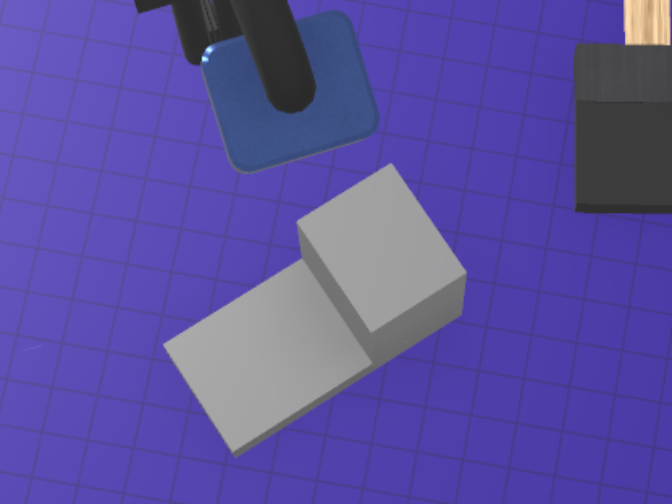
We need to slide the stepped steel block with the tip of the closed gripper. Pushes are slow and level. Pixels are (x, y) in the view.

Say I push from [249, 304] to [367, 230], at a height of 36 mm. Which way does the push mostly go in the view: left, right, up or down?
right

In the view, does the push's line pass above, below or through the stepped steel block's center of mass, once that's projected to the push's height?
Above it

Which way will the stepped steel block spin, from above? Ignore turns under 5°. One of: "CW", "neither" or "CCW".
CW
